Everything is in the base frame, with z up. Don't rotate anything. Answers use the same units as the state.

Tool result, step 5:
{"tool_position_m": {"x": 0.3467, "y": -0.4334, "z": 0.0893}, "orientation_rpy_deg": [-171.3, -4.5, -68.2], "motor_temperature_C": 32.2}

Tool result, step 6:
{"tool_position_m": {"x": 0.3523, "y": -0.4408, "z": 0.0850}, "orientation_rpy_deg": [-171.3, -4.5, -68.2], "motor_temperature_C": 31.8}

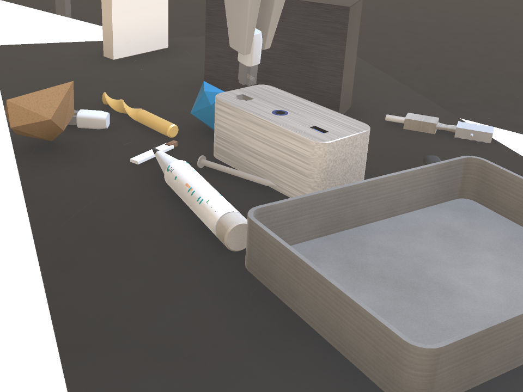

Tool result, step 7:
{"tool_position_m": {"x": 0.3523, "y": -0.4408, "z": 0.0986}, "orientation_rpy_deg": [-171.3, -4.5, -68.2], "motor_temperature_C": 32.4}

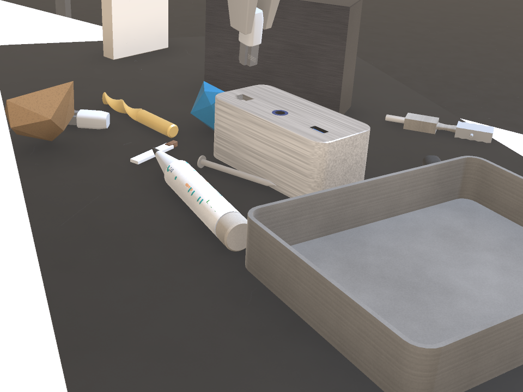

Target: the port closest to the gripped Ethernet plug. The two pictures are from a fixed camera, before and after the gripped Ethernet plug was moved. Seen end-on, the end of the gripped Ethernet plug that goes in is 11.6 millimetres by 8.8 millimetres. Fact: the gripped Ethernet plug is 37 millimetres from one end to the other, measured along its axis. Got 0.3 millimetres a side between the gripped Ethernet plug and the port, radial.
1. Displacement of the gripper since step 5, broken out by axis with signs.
{"x": 0.0056, "y": -0.0074, "z": 0.0093}

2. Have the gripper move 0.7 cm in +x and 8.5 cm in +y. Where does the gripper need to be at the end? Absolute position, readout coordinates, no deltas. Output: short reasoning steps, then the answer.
Now at {"x": 0.3523, "y": -0.4408, "z": 0.0986}
Move by {"x": 0.0070, "y": 0.0850, "z": 0.0000}
x: 0.3523 + 0.0070 = 0.3593
y: -0.4408 + 0.0850 = -0.3558
z: 0.0986 + 0.0000 = 0.0986
Answer: {"x": 0.3593, "y": -0.3558, "z": 0.0986}
